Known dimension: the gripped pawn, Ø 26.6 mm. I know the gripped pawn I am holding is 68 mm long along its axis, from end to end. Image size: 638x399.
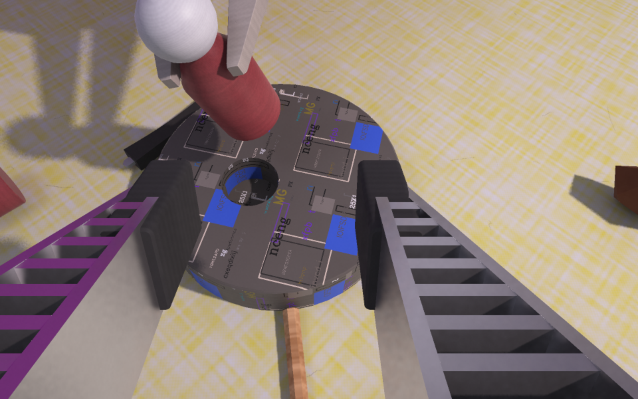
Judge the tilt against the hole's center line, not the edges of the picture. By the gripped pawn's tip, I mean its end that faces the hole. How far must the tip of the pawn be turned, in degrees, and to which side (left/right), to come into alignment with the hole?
18 degrees, left
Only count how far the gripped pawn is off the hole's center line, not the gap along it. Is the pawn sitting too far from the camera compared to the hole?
Yes
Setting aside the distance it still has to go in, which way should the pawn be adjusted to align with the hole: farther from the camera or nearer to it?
Nearer
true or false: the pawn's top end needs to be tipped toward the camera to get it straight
false
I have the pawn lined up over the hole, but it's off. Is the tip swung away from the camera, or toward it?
Away from the camera.
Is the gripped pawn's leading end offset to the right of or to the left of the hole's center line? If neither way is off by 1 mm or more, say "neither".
Right
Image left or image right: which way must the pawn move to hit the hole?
Image left
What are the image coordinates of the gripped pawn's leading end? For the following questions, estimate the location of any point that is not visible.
(250, 112)
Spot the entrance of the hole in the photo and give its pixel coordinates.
(249, 181)
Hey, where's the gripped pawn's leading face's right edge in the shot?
(279, 102)
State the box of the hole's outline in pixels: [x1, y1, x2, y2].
[220, 157, 278, 205]
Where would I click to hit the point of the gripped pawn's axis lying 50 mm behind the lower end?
(187, 34)
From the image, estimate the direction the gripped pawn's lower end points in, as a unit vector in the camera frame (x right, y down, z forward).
[0.26, 0.31, 0.92]
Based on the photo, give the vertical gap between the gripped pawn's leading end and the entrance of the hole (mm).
33 mm
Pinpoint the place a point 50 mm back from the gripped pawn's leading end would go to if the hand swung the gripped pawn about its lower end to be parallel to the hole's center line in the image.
(233, 6)
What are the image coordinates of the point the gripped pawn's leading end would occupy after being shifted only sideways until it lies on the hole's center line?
(240, 136)
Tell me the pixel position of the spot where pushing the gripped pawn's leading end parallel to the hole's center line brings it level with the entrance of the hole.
(258, 159)
